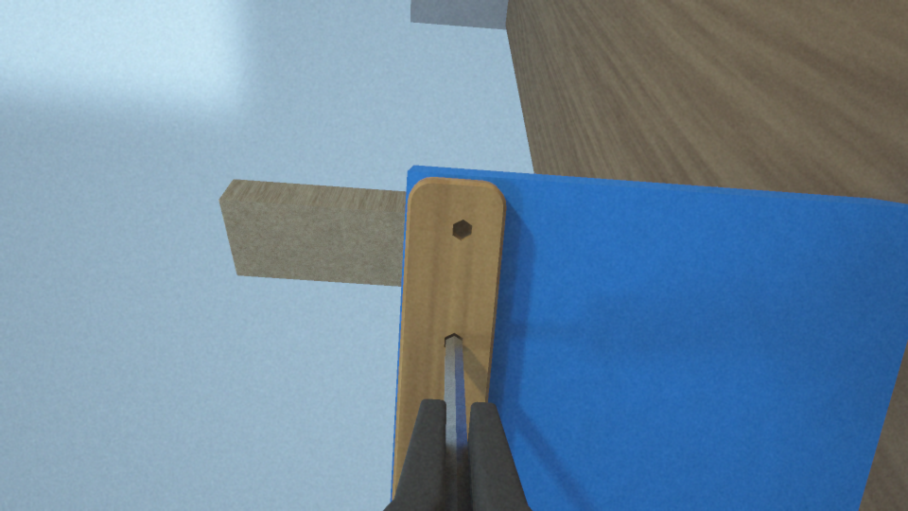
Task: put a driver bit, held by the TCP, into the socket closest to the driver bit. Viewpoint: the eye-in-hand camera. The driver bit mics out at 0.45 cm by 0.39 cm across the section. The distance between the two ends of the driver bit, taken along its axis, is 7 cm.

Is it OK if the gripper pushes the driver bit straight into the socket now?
Yes. It's lined up and straight, so slide it straight in.
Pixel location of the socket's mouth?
(453, 342)
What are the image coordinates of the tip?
(453, 344)
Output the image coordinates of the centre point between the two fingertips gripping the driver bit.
(455, 445)
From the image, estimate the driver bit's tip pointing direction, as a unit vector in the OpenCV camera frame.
[-0.01, -0.23, 0.97]
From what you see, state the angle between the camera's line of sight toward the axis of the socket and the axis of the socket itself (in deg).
23°
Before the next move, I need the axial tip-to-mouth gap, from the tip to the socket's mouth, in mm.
1 mm
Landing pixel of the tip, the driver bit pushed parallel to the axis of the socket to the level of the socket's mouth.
(453, 341)
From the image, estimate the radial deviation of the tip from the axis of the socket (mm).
0 mm
